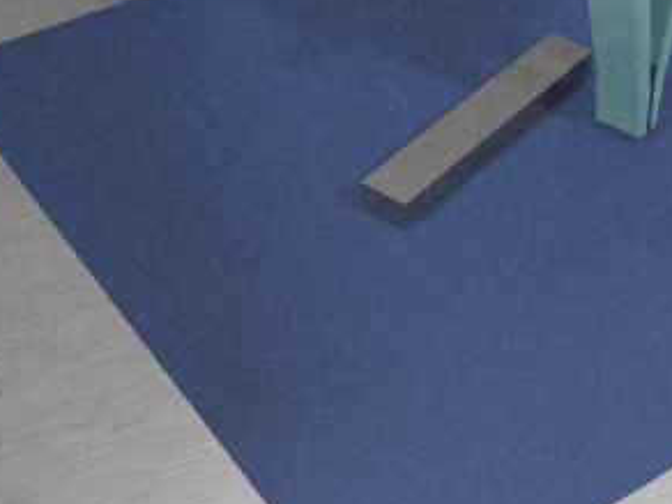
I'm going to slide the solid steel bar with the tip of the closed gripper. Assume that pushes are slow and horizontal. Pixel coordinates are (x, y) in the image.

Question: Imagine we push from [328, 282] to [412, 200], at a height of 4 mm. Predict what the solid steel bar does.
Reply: It slides along with almost no turn.
